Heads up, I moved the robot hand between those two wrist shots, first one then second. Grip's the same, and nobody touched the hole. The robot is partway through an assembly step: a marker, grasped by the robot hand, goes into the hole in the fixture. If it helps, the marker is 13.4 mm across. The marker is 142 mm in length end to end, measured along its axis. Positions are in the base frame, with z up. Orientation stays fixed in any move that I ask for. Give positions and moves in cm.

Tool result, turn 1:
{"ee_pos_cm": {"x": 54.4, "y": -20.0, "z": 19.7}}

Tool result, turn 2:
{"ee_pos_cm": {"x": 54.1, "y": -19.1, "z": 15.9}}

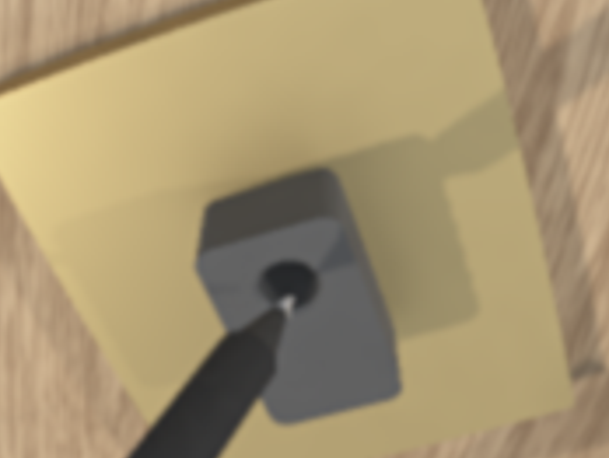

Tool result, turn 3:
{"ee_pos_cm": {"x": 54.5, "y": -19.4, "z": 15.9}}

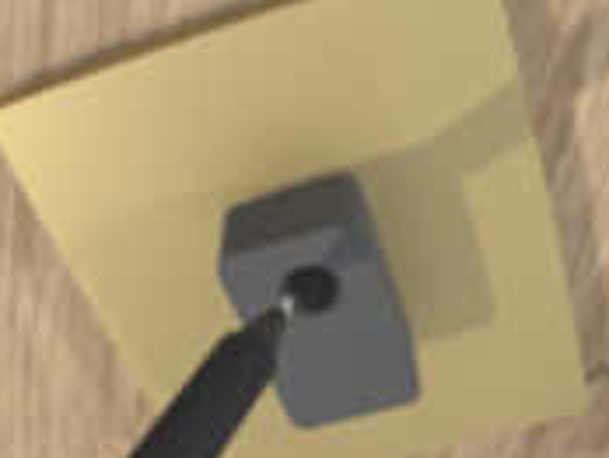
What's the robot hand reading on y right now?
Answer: -19.4 cm
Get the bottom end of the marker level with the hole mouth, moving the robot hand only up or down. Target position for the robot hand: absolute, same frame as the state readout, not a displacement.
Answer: {"x": 54.5, "y": -19.4, "z": 15.2}
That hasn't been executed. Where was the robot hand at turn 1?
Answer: {"x": 54.4, "y": -20.0, "z": 19.7}
